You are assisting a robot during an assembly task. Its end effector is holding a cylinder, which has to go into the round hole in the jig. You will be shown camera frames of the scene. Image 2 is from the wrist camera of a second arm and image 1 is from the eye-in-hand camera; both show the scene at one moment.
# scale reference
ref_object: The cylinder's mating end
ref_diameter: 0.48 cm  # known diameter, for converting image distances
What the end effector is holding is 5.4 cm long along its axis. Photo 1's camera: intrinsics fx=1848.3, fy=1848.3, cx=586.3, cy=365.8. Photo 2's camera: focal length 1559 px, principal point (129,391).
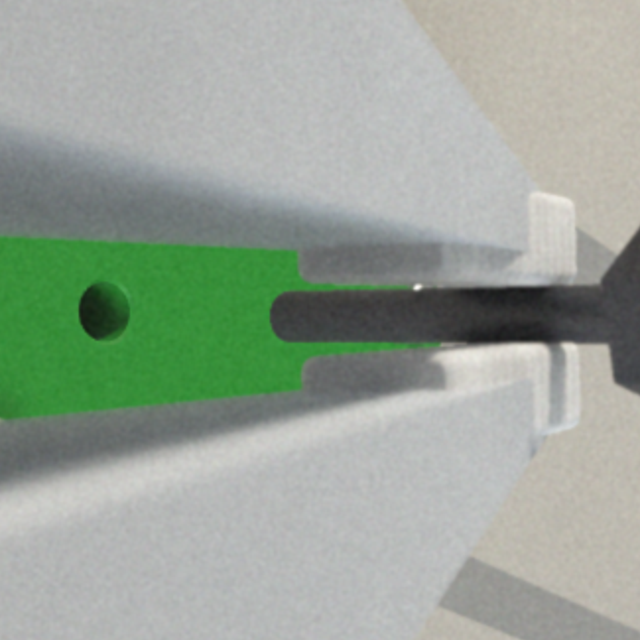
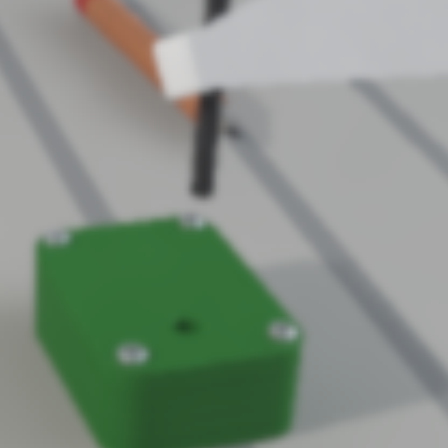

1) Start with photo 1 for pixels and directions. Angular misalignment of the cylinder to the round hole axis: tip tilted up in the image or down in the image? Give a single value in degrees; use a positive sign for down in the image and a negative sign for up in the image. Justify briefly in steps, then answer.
Tip at (289,316)
30 mm back along its center line: (529,314)
If it were straight, that would be at (528,310)
The difference has a component of 4.7 px down in the image
At about 12.25 px/mm, that's 4.7 / 12.25 = 0.4 mm
Its tail end leans asin(0.4 / 30) = 1° that way, so its tip points up in the image
Final answer: -1

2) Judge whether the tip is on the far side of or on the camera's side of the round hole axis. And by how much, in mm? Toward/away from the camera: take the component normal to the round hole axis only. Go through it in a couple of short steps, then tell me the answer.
Photo 1: tip at (289,316), round hole at (106,311)
Photo 2: tip at (201,193), round hole at (188,324)
Let g be the gap along the axis, d the offset away from photo 1's camera, and s the offset downward in photo 1
s ≈ 1.0 mm
In photo 1 it looks 16.3 mm out along the axis: 0.57 g + 0.82 d = 16.3
In photo 2 it looks 25.3 mm out along the axis: 0.86 g + 0.36 d + 0.35 s = 25.3
Solving: g = 29.2 mm, d = -0.4 mm
Final answer: 0.4 mm to the camera's side

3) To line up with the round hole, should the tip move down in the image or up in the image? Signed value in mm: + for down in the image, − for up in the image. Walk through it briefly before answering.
Tip at (289,316), round hole at (106,311)
Gap along the axis ≈ 28.9 mm
Pushed straight in, it lands at (106,321)
Its miss has a component of 10.2 px down in the image
Scale that way ≈ 9.76 px/mm
Offset = 10.2 / 9.76 = 1.0 mm
Final answer: -1.0
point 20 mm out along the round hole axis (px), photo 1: (229,307)
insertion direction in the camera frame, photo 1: [-0.76, 0.00, 0.66]
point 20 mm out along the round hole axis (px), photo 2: (194,236)
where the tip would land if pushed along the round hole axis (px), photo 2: (192,323)
